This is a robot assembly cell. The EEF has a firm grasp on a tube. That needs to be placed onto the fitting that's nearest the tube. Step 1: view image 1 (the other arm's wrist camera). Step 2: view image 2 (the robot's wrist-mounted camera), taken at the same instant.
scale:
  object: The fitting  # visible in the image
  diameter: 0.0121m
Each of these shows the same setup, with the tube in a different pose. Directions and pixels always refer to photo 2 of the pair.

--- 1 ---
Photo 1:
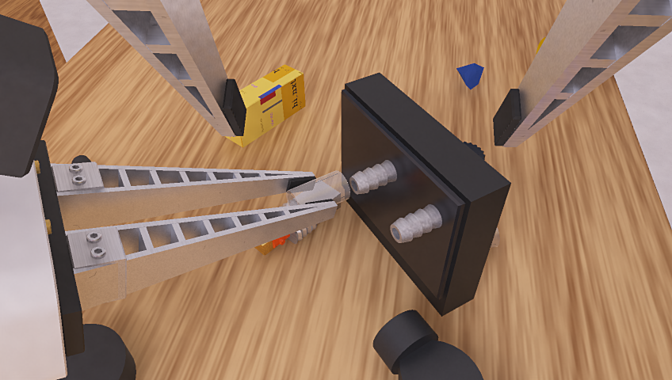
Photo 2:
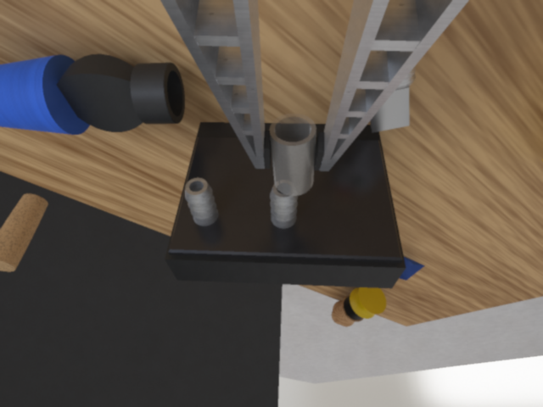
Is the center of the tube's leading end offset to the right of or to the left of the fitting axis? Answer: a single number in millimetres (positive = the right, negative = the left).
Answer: 4
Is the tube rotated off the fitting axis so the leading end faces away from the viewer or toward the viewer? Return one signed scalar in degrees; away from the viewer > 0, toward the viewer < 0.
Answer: 1
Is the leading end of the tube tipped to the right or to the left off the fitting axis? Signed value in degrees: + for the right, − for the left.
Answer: 2
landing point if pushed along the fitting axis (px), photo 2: [293, 188]

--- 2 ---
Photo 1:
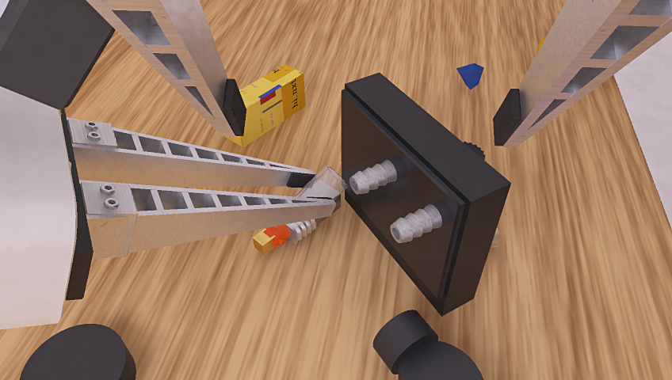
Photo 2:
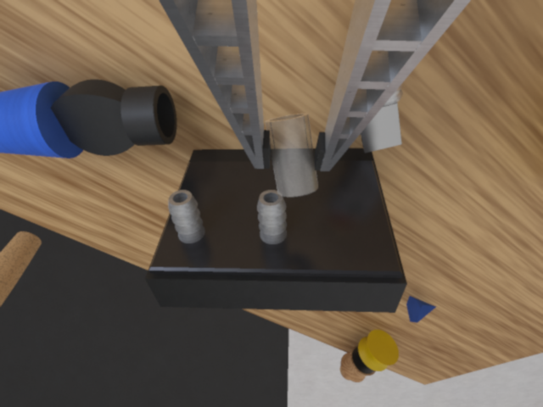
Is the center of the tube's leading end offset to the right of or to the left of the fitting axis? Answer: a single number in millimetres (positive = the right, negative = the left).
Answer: 11
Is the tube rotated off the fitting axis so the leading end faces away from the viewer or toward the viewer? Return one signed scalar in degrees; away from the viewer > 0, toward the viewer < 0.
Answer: -24
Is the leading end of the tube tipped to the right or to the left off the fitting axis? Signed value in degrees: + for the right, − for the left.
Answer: 7
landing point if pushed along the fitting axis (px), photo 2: [298, 197]
